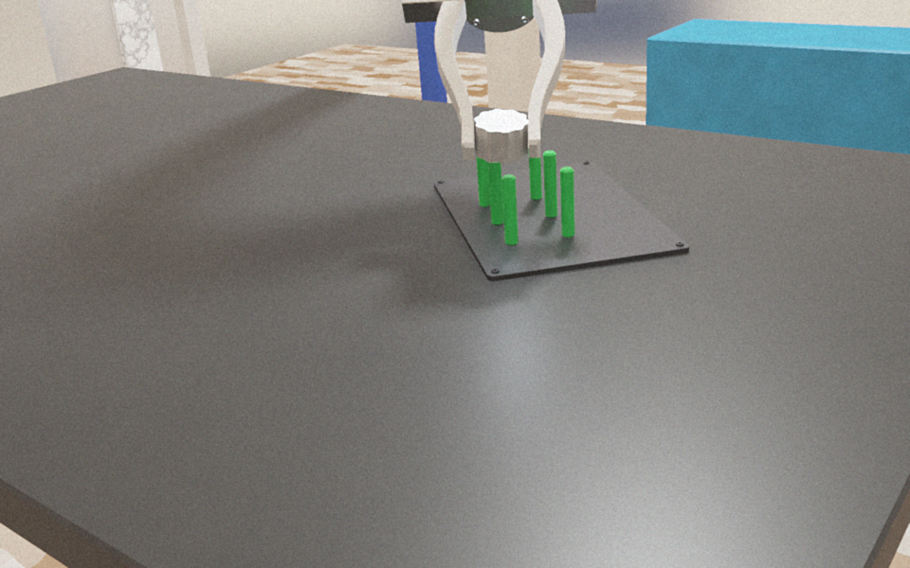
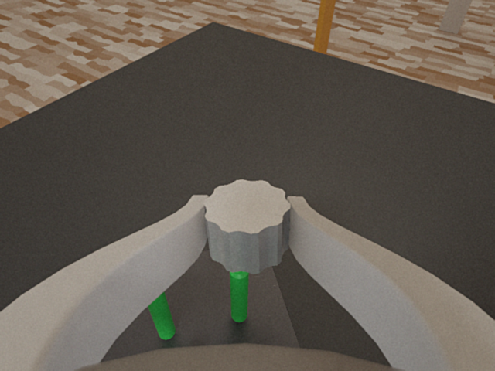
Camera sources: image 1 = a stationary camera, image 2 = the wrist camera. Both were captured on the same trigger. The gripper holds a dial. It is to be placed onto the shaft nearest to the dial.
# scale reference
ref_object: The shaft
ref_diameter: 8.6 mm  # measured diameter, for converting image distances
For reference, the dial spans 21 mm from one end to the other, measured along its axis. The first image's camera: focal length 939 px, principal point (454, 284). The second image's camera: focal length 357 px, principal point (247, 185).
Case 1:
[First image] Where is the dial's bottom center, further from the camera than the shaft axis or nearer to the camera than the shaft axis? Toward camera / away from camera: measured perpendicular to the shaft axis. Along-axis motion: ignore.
nearer
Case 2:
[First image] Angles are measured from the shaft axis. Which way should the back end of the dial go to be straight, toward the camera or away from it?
Away from the camera, by 10°.
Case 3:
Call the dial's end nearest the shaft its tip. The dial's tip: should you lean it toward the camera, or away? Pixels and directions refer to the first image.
toward
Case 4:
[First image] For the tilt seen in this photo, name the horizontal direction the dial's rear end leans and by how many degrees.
Right, 3°
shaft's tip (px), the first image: (508, 176)
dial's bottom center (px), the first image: (501, 151)
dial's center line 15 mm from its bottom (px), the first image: (501, 129)
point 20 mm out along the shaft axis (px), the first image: (507, 145)
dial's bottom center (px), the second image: (248, 243)
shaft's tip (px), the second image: (239, 268)
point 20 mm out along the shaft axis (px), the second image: (239, 242)
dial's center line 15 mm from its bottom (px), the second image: (247, 215)
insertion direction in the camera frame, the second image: [-0.02, 0.71, 0.71]
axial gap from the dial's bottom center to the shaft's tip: 17.0 mm
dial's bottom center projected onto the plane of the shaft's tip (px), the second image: (247, 265)
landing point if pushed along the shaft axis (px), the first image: (502, 177)
